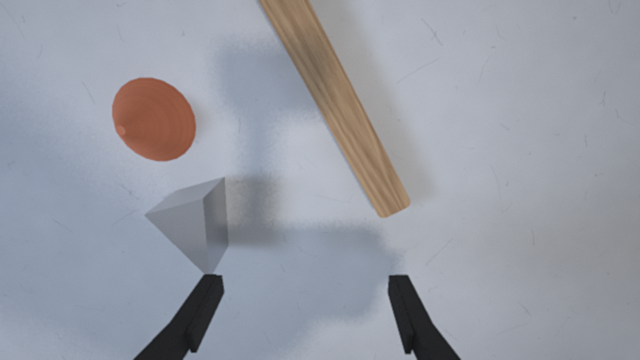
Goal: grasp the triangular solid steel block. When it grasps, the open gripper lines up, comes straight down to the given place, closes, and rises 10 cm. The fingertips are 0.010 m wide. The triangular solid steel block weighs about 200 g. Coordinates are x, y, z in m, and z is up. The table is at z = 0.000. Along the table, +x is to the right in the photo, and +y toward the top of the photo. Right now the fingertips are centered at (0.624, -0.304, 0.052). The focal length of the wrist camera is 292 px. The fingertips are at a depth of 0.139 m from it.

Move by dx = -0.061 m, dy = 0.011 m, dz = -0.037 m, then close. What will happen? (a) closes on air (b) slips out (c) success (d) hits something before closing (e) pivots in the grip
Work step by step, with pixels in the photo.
Open fingertips: (139, 224) and (271, 223)
Their height above the table: 0.016 m
Way in: clear.
The fingers overlap it by 0.018 m from their tips.
Width at the pads: 0.022 m
Once gripped, the pads press on it about 20° from head-on.
Weight: about 200 g
Center of mass: (199, 217), 0.005 m horizontally from the middle of where it's gripped
The pads can hold that.
Answer: c

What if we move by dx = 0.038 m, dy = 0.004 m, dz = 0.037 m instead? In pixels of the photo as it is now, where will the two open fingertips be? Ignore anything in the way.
(296, 345) and (520, 347)

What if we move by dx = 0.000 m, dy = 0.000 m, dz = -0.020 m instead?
(236, 258) and (380, 258)
